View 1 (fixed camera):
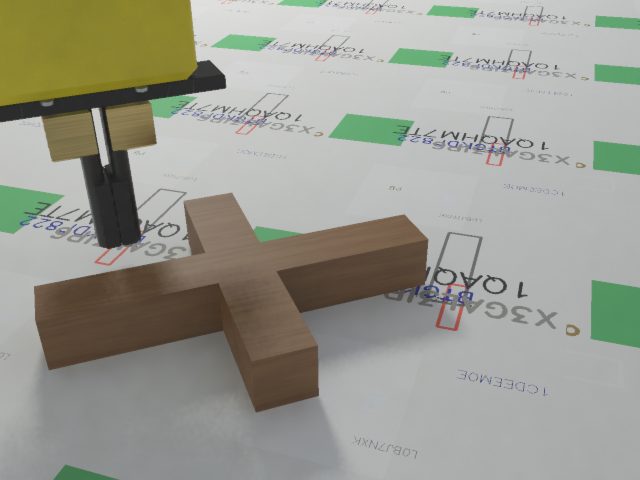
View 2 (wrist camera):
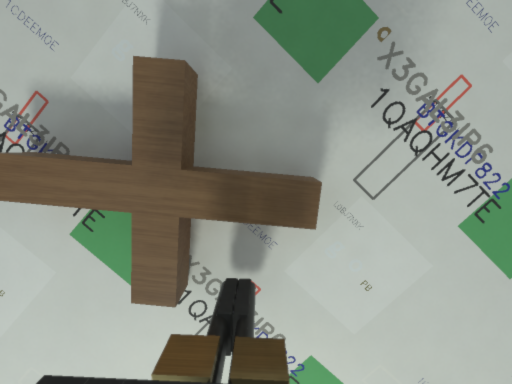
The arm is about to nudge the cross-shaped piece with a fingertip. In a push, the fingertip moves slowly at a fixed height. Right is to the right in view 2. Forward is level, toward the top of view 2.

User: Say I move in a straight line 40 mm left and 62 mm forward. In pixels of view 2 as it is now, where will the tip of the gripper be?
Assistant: (154, 177)

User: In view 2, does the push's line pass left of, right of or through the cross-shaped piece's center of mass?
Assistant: Through it

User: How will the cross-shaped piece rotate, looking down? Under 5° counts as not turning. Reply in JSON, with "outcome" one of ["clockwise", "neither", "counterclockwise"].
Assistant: {"outcome": "neither"}
